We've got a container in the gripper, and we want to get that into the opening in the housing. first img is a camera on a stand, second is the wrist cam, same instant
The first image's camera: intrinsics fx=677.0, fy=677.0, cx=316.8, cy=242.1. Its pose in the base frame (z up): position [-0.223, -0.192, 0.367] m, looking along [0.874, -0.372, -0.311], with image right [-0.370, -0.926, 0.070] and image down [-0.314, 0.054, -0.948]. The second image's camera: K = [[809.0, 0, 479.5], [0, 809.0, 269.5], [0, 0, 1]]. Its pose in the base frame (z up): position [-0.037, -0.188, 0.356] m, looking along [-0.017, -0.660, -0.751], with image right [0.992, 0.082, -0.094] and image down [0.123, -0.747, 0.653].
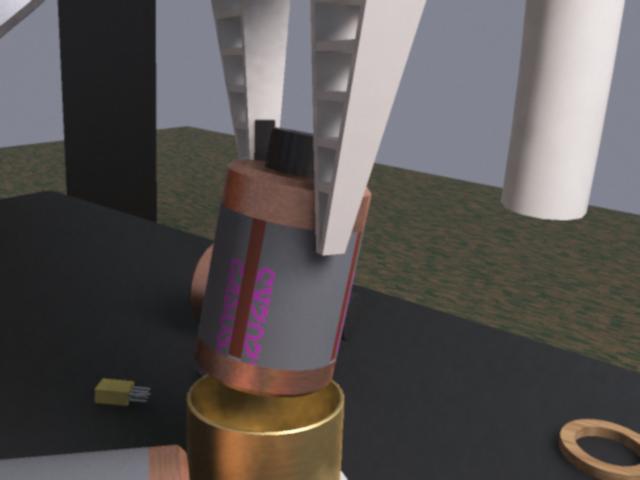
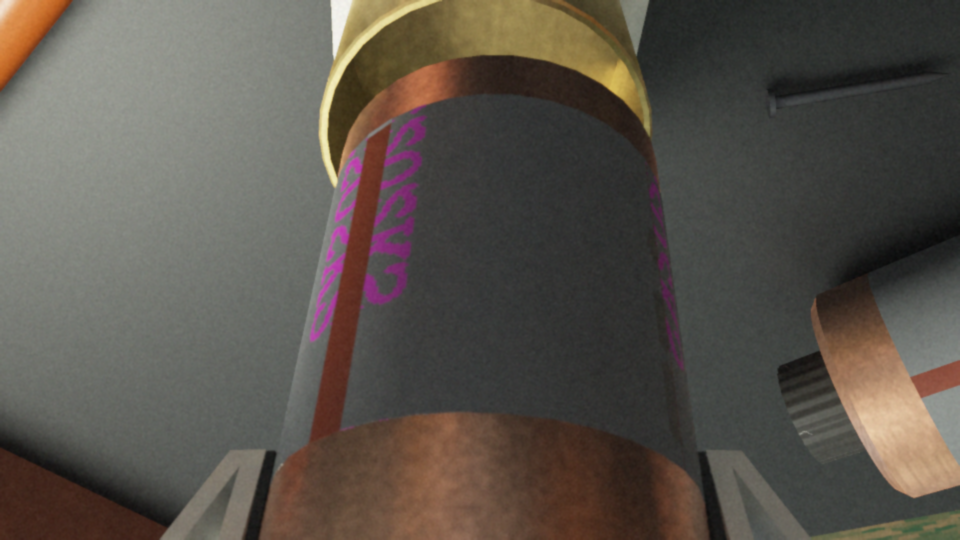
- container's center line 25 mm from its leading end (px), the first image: (277, 295)
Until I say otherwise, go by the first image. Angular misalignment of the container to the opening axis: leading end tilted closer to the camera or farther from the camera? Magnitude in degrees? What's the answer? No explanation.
1.7 degrees closer
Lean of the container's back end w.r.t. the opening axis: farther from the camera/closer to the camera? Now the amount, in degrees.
1.7 degrees farther
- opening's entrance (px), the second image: (485, 148)
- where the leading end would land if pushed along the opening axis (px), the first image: (262, 391)
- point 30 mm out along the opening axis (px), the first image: (267, 305)
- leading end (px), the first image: (262, 368)
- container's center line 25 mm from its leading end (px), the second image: (493, 314)
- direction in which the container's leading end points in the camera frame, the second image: [0.04, -0.77, 0.63]
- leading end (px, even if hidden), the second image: (498, 175)
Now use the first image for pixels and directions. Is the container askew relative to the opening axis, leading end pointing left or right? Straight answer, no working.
left
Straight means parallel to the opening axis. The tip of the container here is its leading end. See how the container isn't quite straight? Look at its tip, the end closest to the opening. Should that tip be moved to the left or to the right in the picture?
Right
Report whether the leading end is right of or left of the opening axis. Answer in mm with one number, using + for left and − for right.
+1.2
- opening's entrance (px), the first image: (266, 393)
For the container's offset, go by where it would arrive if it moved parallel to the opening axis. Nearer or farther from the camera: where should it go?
nearer
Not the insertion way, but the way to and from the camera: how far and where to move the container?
1.5 mm closer to the camera
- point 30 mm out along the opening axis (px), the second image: (485, 279)
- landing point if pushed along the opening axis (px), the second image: (497, 145)
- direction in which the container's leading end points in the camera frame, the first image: [-0.20, 0.96, 0.19]
